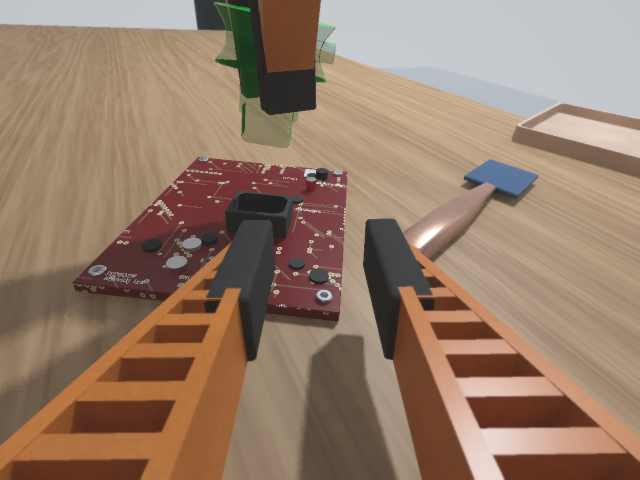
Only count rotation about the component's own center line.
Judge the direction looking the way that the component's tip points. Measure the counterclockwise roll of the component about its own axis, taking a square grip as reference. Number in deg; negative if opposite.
-25
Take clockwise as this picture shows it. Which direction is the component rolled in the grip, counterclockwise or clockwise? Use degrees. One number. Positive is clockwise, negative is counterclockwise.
25
